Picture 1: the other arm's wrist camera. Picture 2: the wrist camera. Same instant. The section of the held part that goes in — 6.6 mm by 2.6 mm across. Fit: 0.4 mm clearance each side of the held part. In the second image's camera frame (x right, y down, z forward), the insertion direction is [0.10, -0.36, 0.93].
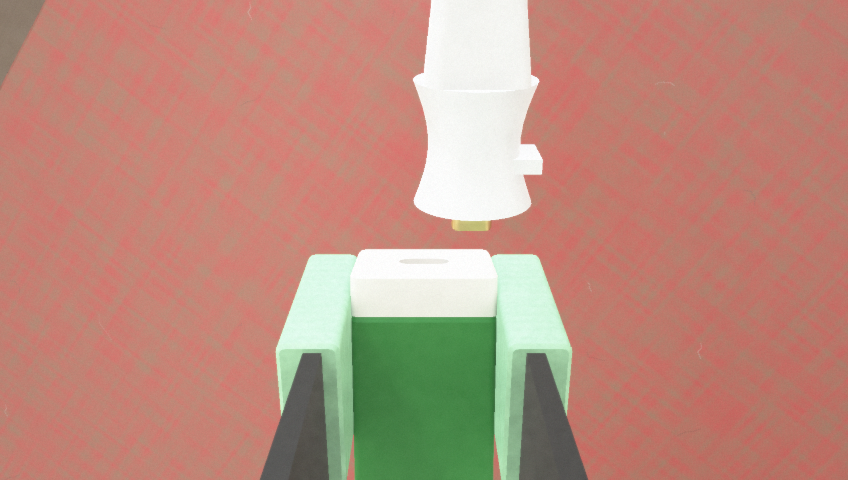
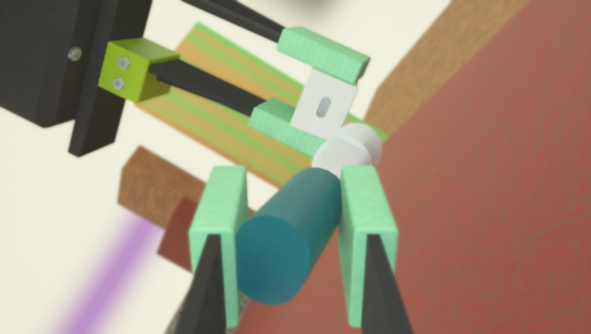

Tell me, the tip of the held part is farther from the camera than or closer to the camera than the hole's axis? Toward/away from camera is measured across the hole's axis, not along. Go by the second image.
Farther

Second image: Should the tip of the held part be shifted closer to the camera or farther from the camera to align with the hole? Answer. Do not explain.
Closer

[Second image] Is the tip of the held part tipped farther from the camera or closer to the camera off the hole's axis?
Farther

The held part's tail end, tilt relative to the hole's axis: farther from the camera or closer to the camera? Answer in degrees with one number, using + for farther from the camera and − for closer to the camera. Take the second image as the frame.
-4

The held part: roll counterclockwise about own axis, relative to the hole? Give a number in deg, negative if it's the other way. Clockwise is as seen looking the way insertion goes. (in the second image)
1

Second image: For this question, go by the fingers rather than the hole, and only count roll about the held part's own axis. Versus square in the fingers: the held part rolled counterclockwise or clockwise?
Clockwise

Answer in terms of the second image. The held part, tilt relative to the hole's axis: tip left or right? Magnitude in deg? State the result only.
12° right

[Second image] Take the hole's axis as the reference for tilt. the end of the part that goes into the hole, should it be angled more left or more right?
left
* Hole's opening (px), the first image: (424, 261)
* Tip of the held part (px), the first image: (471, 228)
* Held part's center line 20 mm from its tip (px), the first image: (475, 110)
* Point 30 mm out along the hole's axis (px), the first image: (424, 50)
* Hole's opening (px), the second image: (323, 107)
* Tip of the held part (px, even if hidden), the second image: (357, 148)
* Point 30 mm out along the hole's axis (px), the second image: (318, 135)
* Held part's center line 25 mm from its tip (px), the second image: (340, 169)
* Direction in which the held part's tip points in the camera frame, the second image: [0.30, -0.27, 0.92]
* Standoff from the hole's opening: 2.0 mm
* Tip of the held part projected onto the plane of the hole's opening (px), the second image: (357, 146)
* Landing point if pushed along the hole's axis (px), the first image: (471, 239)
